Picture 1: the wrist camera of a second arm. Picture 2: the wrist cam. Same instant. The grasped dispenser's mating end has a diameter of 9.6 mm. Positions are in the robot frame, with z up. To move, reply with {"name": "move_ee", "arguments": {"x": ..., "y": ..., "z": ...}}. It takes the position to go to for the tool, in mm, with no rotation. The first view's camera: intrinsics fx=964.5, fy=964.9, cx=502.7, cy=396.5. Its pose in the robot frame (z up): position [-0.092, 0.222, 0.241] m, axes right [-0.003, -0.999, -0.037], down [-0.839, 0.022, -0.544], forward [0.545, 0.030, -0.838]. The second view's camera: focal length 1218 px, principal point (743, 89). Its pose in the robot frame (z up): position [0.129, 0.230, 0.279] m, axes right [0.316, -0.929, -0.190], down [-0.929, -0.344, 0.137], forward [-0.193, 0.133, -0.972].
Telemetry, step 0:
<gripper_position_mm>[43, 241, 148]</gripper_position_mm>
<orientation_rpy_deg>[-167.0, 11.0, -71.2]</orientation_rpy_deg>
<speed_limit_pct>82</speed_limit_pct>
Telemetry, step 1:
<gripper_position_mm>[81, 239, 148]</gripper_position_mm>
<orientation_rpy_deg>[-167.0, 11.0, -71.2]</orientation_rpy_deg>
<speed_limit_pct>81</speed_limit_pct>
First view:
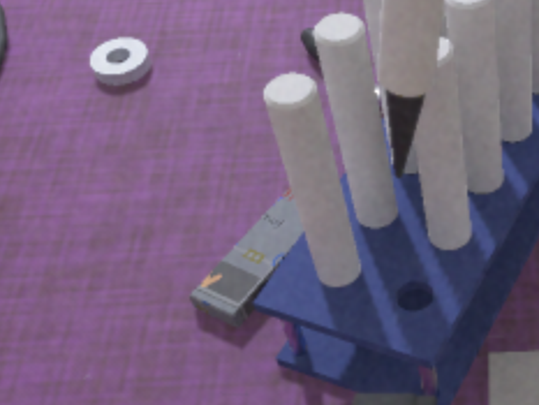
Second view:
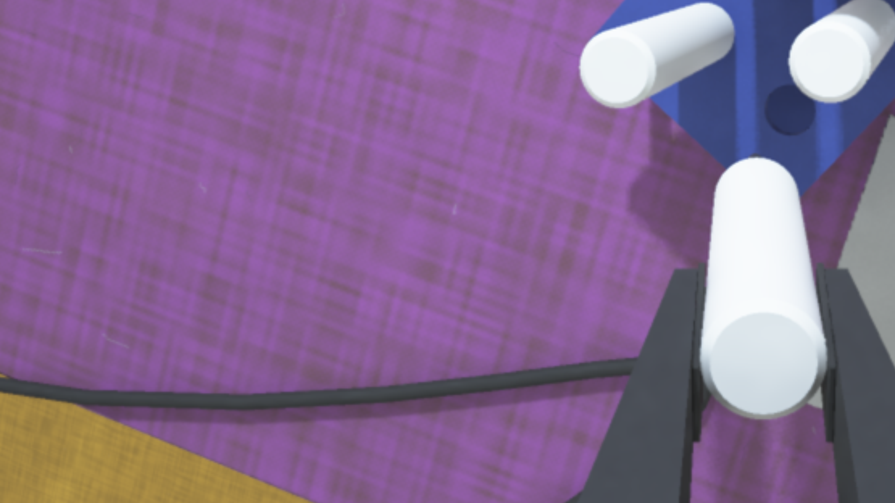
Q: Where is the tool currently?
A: [81, 239, 148]
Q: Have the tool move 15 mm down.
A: {"name": "move_ee", "arguments": {"x": 81, "y": 239, "z": 133}}
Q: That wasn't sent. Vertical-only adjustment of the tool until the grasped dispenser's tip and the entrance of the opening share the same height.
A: {"name": "move_ee", "arguments": {"x": 81, "y": 239, "z": 101}}
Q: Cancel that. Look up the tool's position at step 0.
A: [43, 241, 148]
